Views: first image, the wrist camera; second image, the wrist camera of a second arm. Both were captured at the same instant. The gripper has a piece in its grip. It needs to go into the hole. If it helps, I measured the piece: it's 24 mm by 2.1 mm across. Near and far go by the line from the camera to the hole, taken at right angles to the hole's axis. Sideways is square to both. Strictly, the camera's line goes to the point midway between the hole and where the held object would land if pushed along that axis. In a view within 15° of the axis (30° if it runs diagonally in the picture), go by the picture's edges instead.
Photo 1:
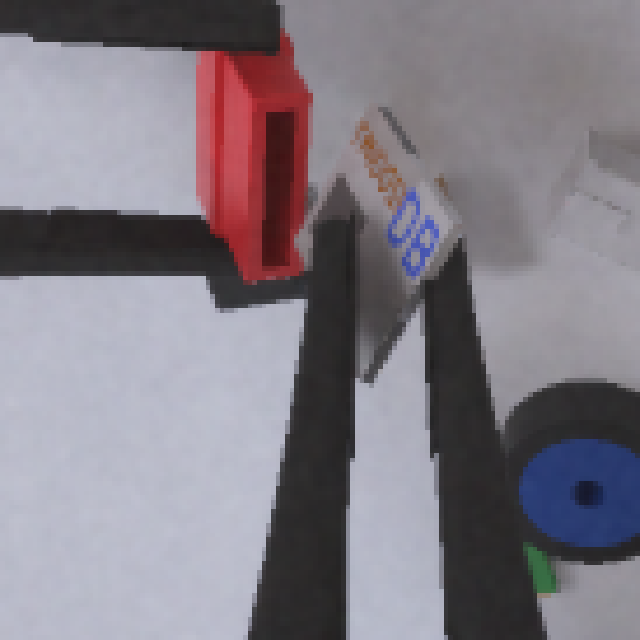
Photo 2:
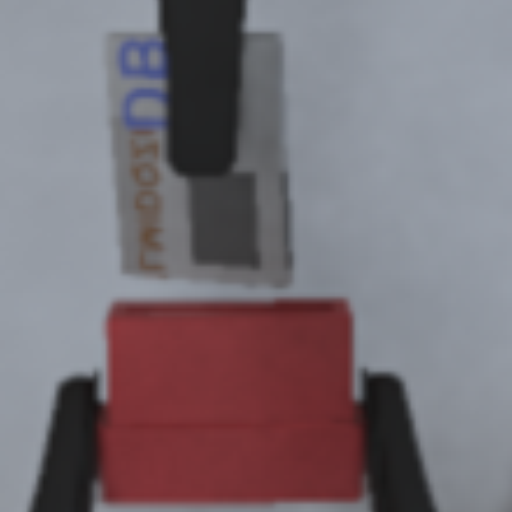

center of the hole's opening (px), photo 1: x=278, y=192
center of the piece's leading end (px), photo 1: x=338, y=172
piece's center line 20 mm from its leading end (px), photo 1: x=381, y=251
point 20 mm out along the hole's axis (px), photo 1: x=322, y=277
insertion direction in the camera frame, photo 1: [-0.32, -0.47, 0.82]
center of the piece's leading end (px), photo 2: x=205, y=279
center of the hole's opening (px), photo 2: x=229, y=307
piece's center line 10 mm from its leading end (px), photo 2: x=201, y=205
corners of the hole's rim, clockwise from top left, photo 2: x=126, y=304, x=332, y=302, x=334, y=310, x=124, y=313
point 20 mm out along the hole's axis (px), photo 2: x=227, y=149
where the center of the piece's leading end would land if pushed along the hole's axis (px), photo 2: x=205, y=291
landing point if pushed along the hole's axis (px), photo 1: x=334, y=166

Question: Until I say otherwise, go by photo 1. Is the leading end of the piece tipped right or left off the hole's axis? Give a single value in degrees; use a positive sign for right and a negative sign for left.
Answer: 1

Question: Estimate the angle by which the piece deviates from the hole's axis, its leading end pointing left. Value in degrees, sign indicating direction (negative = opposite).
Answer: -1

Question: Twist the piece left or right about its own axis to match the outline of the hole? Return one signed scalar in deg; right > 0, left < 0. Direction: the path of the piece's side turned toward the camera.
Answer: -26

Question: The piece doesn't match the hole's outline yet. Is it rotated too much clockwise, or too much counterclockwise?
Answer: It's rotated too much clockwise.

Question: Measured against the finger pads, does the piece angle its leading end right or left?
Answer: left

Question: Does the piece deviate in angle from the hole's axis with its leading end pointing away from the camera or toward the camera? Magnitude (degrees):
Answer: away, 3°

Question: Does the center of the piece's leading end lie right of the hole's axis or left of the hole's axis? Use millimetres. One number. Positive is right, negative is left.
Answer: 8.6

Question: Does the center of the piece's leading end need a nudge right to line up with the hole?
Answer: no

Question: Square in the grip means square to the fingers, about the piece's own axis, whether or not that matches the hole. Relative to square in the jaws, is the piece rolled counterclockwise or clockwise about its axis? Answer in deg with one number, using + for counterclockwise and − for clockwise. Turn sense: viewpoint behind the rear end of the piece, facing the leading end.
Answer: -30
